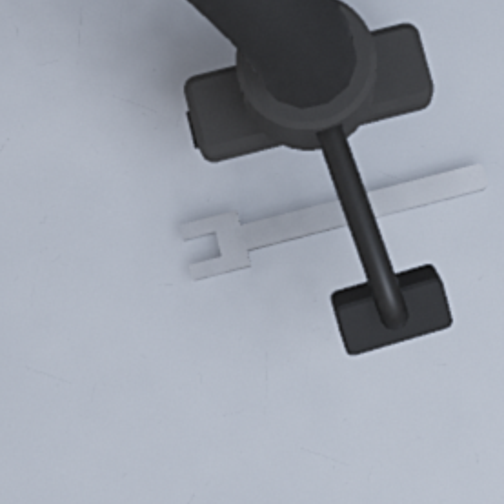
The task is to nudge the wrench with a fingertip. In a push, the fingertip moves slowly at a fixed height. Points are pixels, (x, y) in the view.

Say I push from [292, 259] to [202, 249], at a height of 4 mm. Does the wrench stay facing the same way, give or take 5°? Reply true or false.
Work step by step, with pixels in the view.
In the view, it goes mostly left.
The center of mass is at [322, 218].
The push's line passes below the center of mass.
Pushing left, below the center of mass, turns it clockwise.
Answer: false
